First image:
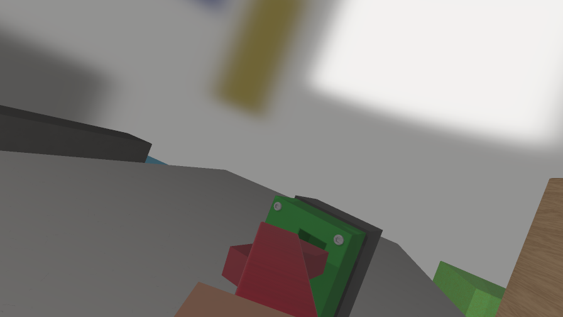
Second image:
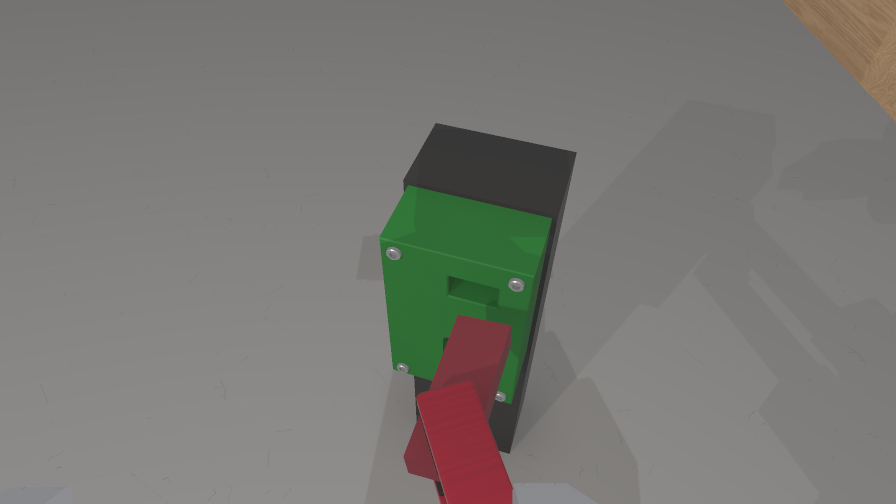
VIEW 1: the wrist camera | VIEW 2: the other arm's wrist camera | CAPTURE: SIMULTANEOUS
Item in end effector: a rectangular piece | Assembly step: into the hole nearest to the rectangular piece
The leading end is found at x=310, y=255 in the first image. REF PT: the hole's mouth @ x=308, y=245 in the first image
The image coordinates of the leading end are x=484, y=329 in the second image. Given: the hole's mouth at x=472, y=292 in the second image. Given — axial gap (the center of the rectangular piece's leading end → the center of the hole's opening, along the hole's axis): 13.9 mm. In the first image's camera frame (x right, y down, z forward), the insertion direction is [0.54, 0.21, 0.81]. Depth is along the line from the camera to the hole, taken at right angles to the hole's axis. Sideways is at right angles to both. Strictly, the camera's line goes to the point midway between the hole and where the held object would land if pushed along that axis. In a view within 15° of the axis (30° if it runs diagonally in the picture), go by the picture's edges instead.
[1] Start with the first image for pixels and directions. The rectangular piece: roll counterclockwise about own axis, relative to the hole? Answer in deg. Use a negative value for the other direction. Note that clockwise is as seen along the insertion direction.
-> 6
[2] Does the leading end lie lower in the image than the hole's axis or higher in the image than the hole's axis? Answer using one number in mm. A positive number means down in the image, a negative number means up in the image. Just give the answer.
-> 5.2
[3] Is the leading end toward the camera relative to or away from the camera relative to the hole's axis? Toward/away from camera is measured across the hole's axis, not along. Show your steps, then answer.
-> The first image: leading end at x=310, y=255, hole at x=308, y=245
The second image: leading end at x=484, y=329, hole at x=472, y=292
Let g be the gap along the axis, d the offset away from the first image's camera, and s the offset downward in the first image
s ≈ 5.2 mm
In the first image it looks 0.3 mm out along the axis: 0.46 g + 0.89 d - 0.03 s = 0.3
In the second image it looks 10.1 mm out along the axis: 0.8 g + 0.45 d + 0.4 s = 10.1
Solving: g = 13.7 mm, d = -6.6 mm
Answer: toward
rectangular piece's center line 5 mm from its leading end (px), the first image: x=305, y=256
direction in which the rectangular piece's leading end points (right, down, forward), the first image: [0.54, 0.20, 0.82]
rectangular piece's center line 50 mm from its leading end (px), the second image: x=438, y=466
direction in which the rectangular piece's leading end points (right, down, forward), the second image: [0.30, -0.70, 0.64]
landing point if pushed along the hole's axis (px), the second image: x=495, y=298
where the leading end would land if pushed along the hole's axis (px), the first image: x=321, y=252
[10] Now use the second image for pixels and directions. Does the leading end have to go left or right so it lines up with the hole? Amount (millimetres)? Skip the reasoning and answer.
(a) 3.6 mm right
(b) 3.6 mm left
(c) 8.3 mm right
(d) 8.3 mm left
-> d
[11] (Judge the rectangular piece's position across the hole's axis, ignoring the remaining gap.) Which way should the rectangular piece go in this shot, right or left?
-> It should go left.
